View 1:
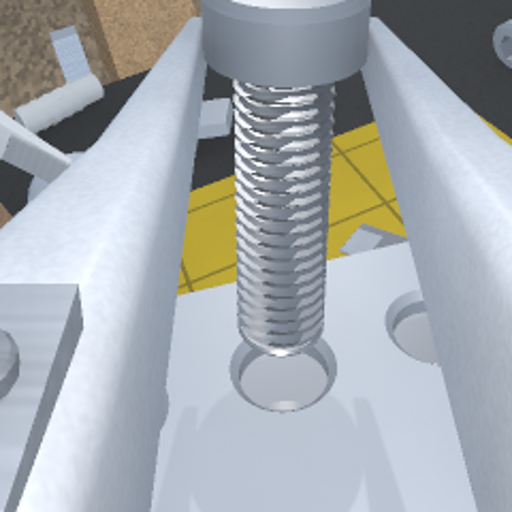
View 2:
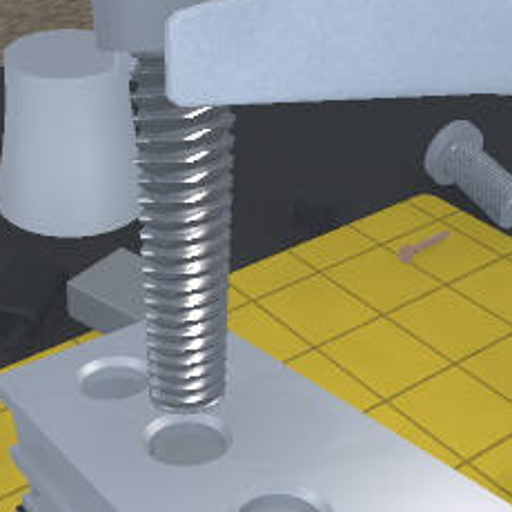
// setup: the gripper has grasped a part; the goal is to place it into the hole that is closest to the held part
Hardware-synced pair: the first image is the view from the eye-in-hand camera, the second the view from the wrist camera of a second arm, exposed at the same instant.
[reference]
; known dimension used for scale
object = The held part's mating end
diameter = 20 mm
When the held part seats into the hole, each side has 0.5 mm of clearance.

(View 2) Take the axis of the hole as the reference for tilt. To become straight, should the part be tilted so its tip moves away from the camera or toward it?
It should be tilted so its tip moves away from the camera.
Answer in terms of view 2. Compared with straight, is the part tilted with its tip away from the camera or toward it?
It's tilted with its tip toward the camera.
